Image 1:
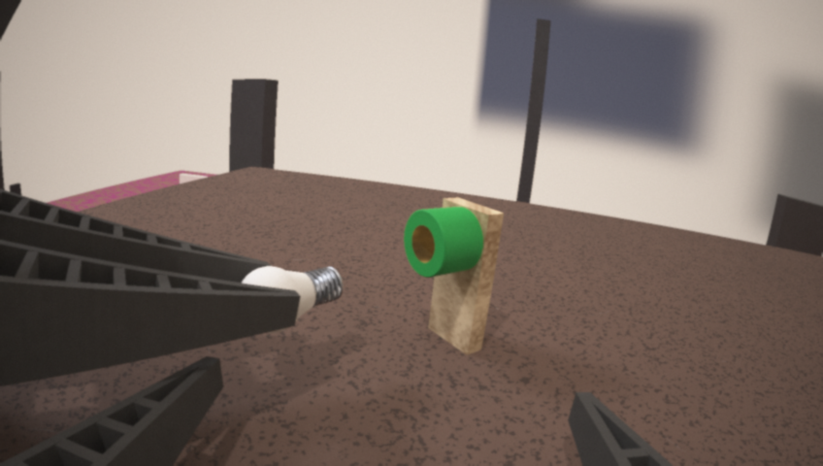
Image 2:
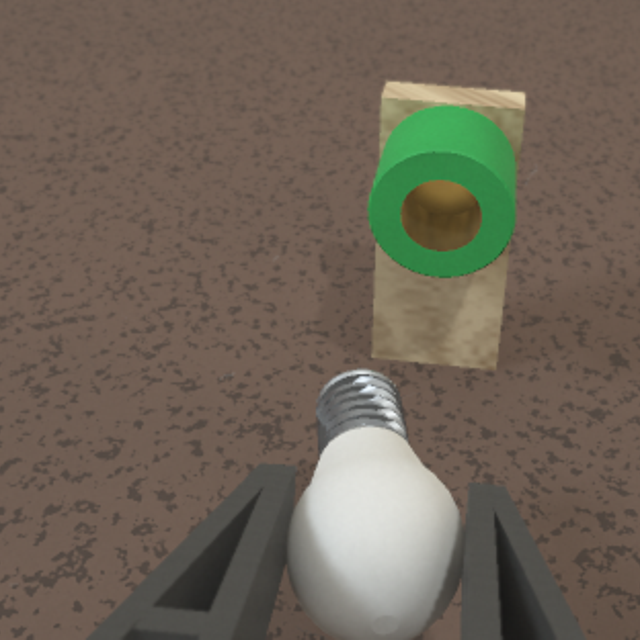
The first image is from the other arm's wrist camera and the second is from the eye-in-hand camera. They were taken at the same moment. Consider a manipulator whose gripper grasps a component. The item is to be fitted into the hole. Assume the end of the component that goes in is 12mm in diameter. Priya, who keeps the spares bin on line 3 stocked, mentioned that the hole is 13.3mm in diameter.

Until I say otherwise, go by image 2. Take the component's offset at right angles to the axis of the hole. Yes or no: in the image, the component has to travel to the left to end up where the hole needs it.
No
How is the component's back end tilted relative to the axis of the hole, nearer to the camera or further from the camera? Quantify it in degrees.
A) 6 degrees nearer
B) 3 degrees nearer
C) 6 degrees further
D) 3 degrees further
B
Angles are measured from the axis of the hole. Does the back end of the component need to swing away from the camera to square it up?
Yes
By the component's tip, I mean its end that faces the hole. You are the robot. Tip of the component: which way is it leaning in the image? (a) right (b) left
b
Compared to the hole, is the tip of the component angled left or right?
Left.
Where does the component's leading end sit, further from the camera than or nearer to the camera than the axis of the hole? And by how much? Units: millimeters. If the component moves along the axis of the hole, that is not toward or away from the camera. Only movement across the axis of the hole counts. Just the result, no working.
further, 14.1 mm
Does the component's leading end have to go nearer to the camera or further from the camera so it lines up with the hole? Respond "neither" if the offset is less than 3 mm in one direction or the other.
nearer
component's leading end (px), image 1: (332, 283)
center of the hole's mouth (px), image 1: (422, 243)
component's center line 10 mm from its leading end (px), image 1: (309, 289)
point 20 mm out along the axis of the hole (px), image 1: (374, 250)
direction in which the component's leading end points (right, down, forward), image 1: [0.65, -0.14, 0.75]
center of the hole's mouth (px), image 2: (441, 216)
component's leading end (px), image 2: (358, 401)
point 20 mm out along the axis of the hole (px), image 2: (431, 285)
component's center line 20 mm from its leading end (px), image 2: (371, 512)
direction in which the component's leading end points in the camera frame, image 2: [-0.14, -0.42, 0.90]
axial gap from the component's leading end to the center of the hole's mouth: 30.4 mm
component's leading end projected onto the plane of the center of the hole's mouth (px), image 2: (385, 279)
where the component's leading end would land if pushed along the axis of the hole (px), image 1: (405, 270)
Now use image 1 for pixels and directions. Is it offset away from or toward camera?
Away
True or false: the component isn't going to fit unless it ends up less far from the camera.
True
